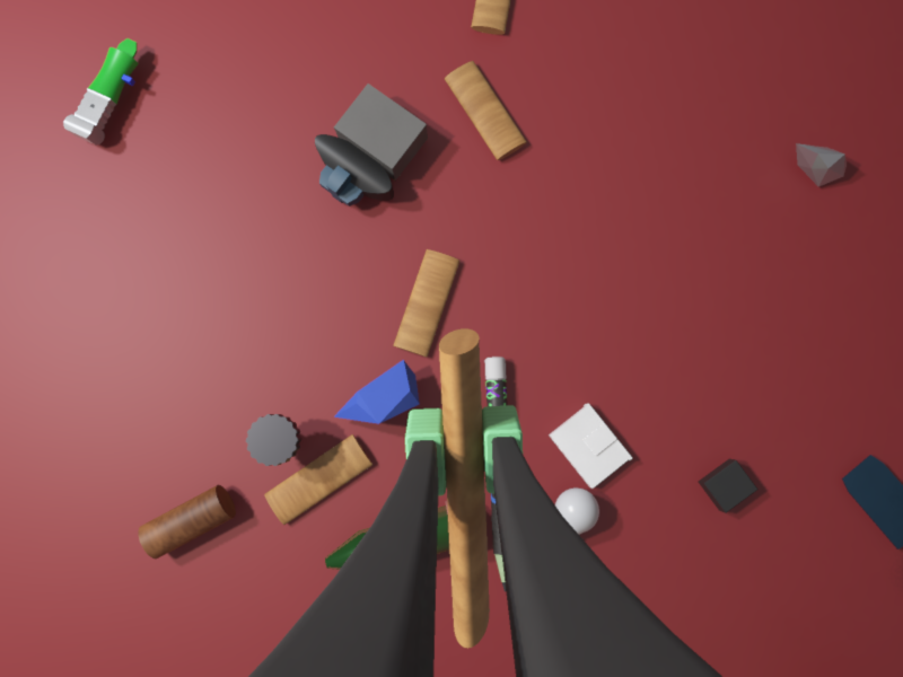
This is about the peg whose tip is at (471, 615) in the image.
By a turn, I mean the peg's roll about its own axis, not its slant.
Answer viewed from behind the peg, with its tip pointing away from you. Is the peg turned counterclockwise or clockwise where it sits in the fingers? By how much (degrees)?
clockwise, 6°

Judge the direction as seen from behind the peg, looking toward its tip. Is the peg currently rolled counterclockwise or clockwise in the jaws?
clockwise

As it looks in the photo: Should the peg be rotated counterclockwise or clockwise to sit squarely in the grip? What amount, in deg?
counterclockwise, 6°

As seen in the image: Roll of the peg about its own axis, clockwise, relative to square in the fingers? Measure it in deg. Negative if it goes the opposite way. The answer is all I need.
6
